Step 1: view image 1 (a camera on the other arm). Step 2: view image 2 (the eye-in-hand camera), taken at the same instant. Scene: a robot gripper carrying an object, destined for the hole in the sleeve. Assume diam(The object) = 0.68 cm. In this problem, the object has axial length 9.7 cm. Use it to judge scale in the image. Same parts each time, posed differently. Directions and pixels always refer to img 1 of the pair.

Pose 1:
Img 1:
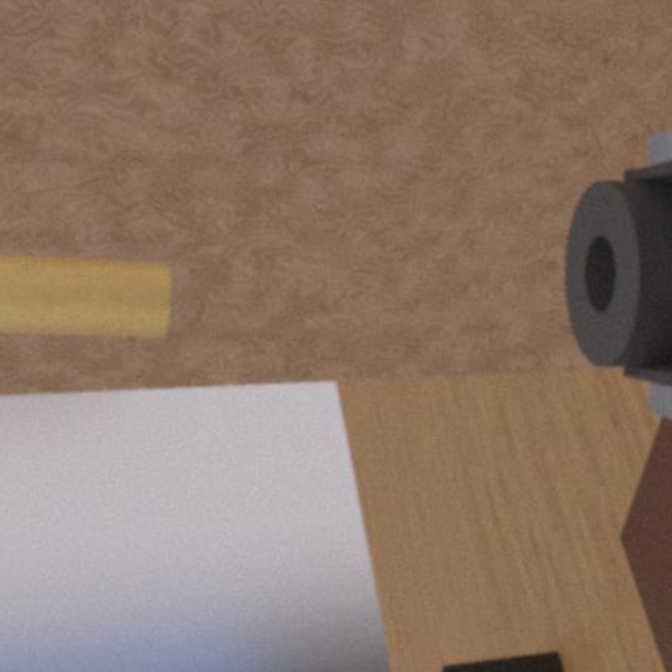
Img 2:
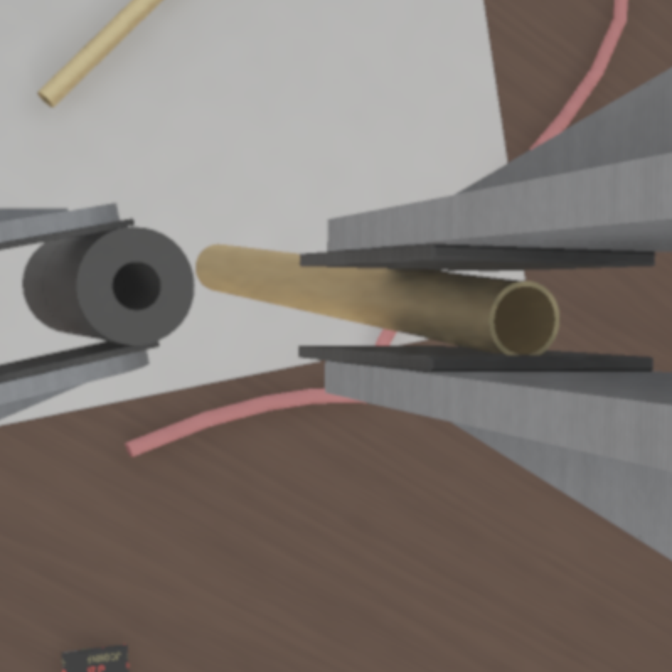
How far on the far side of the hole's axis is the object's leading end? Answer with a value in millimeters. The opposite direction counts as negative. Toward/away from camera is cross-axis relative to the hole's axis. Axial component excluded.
+2.5
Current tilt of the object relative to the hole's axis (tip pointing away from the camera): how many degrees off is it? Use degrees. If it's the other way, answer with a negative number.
+0.6
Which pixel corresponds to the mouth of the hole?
[599, 273]
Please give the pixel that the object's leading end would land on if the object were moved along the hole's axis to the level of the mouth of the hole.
[590, 296]
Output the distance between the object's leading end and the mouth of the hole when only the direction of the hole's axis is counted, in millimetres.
42.6 mm

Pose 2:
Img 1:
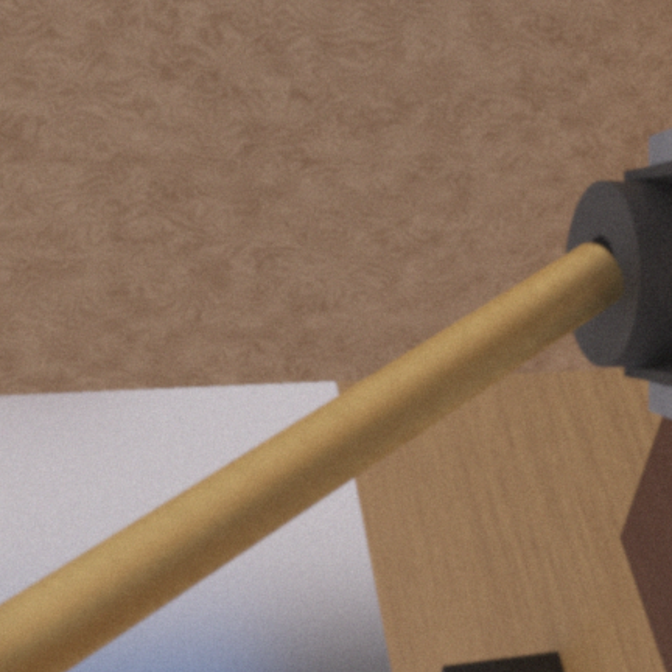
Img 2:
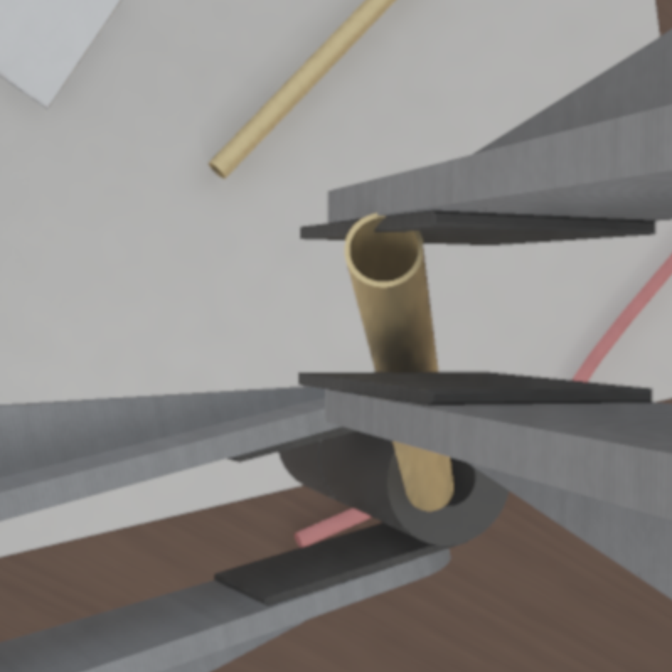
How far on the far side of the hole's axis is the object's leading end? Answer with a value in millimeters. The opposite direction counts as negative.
-4.2
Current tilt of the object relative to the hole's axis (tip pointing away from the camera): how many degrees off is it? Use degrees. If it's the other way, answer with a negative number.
+20.4
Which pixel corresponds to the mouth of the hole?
[599, 273]
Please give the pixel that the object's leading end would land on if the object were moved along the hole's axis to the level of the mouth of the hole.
[616, 273]
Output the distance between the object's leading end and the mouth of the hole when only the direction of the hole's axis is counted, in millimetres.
1.9 mm

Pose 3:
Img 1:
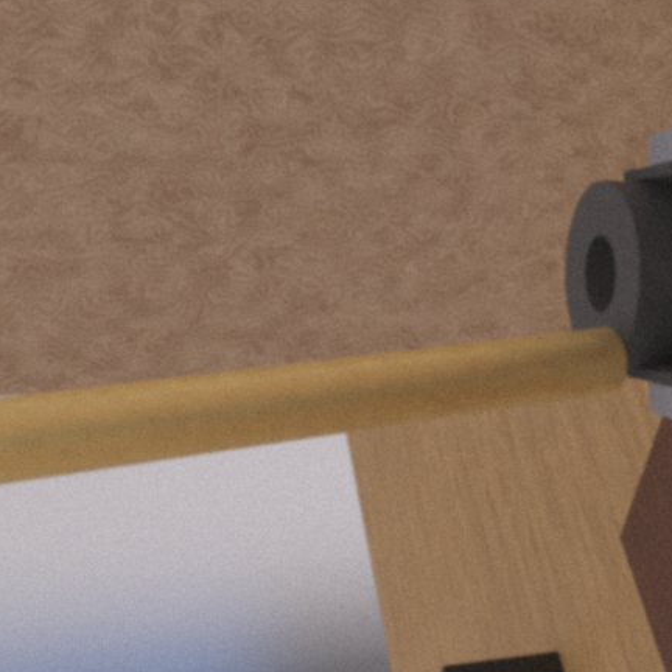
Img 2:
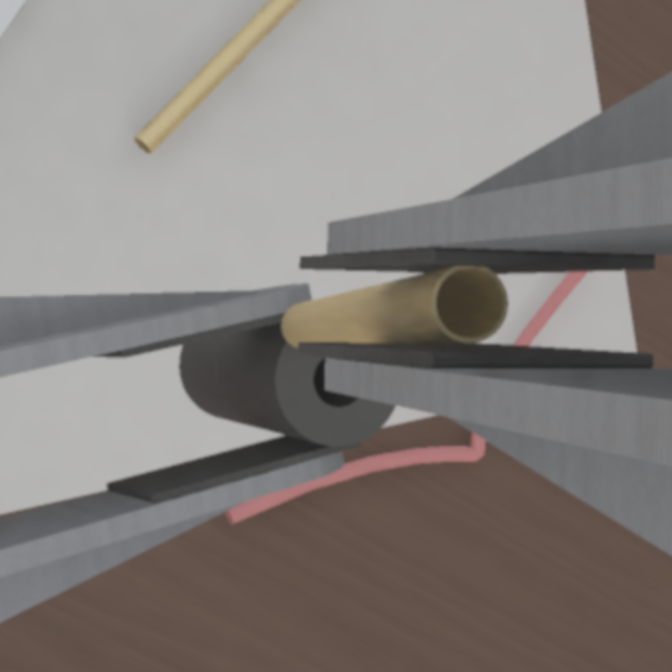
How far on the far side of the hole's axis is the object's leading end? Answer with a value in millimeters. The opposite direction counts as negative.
-3.6
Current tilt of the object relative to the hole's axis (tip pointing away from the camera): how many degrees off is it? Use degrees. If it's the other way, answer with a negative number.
+9.7
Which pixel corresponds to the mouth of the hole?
[599, 273]
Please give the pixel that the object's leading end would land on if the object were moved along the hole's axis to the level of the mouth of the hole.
[615, 360]
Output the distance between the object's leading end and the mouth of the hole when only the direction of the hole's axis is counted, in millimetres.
0.8 mm

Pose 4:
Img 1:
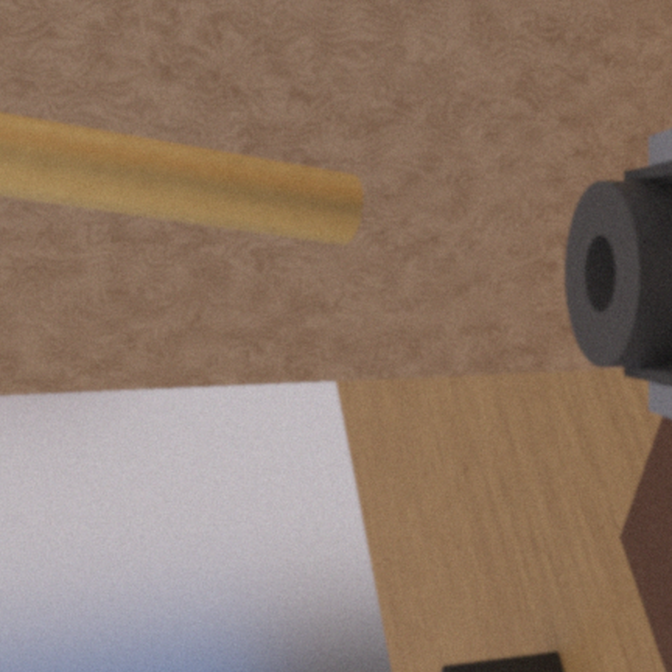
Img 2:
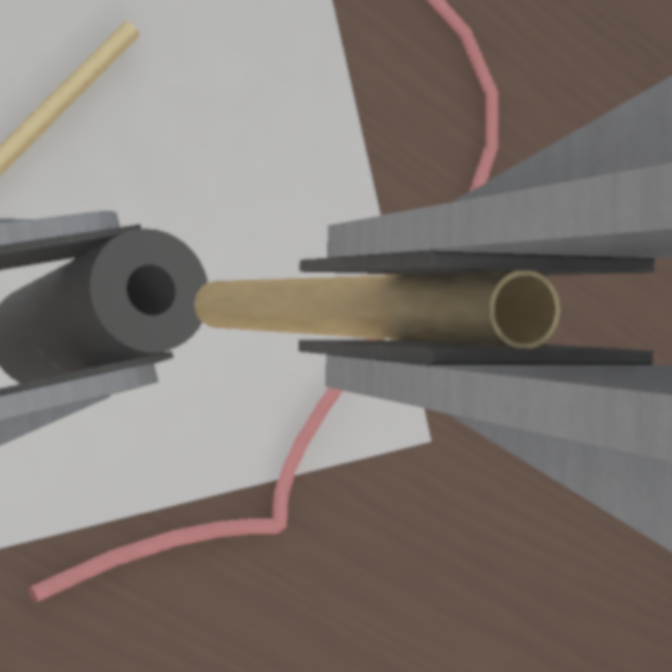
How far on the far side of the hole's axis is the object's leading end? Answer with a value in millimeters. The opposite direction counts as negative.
-1.8
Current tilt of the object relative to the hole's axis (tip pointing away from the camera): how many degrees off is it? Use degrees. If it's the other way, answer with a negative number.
+9.5
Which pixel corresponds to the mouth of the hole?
[599, 273]
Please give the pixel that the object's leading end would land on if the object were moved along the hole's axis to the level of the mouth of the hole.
[607, 215]
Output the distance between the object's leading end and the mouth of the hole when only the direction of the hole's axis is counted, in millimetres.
26.8 mm

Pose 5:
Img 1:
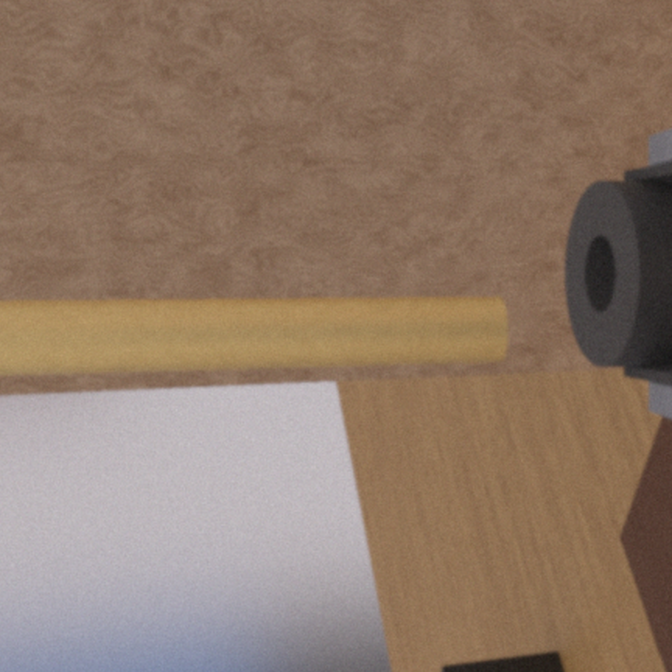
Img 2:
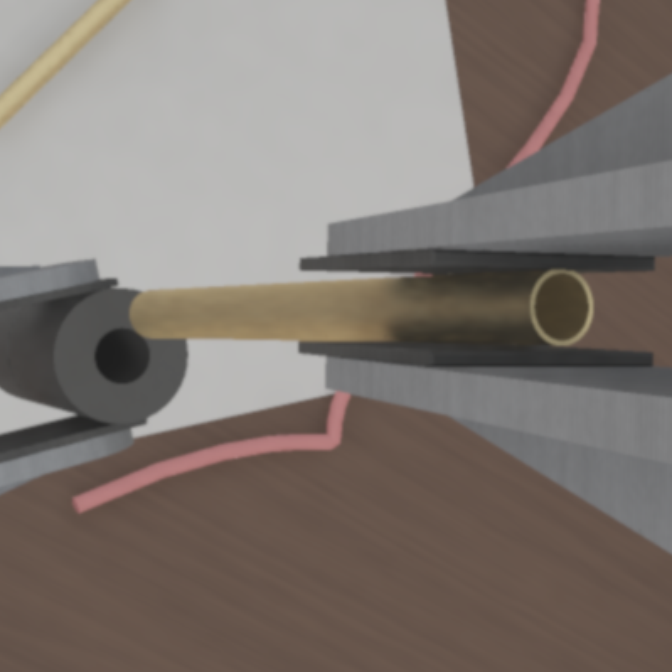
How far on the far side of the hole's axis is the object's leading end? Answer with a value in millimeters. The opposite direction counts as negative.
+2.9
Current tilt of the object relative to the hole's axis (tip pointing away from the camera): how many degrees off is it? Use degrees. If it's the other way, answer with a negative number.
-4.9
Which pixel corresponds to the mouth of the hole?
[599, 273]
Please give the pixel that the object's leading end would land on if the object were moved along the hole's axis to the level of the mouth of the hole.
[589, 327]
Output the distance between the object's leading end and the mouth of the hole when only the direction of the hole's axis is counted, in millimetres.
10.1 mm

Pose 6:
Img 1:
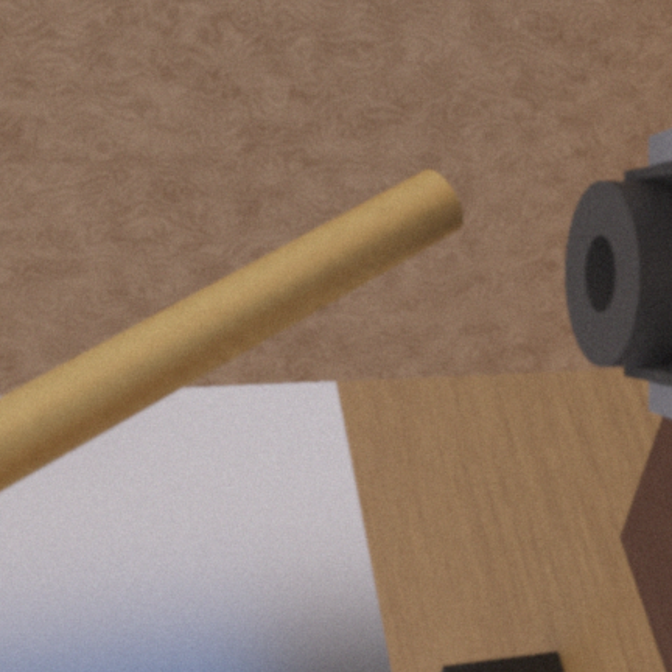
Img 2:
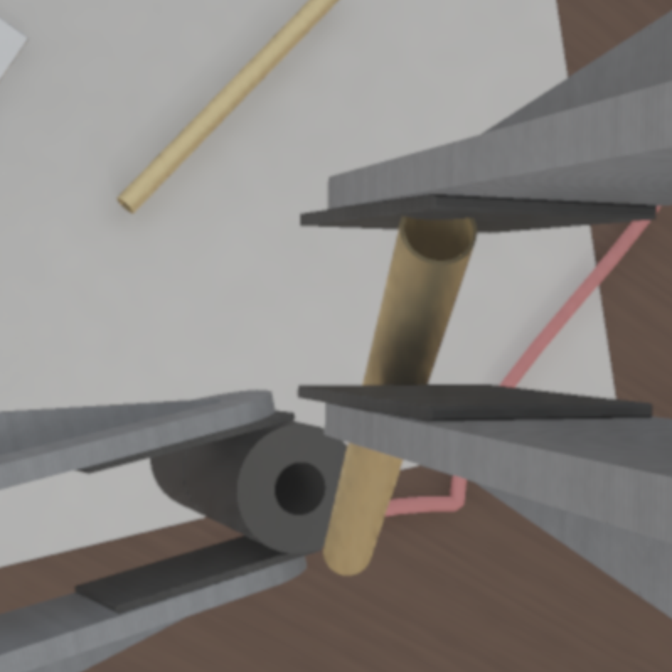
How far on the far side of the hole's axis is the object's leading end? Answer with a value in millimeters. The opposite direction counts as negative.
0.0
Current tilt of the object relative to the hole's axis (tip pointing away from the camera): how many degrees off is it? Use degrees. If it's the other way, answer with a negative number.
+10.2
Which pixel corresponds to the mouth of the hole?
[599, 273]
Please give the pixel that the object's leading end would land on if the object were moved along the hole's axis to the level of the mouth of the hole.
[600, 204]
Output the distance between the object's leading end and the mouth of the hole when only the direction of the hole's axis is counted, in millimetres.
17.1 mm
